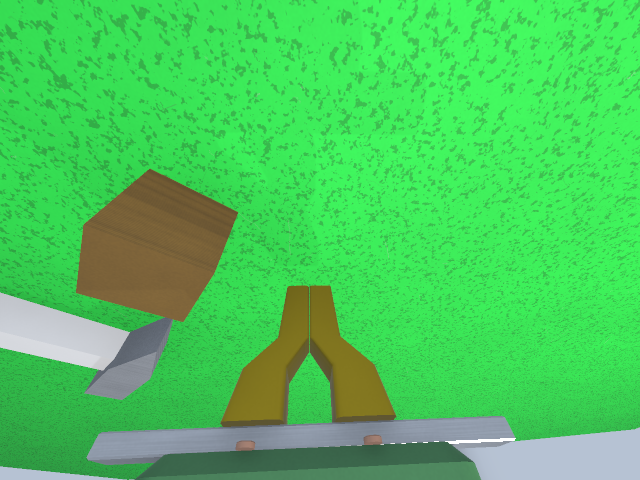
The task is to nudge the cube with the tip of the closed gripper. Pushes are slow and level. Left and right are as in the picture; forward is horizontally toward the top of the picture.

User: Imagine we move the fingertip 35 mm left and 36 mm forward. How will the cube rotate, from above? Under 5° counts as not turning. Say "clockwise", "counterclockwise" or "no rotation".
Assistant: counterclockwise

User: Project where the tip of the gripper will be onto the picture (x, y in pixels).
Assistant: (208, 238)

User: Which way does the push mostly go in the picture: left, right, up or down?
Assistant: left

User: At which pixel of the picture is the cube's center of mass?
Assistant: (167, 247)

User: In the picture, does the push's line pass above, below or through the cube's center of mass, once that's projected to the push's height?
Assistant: Above it
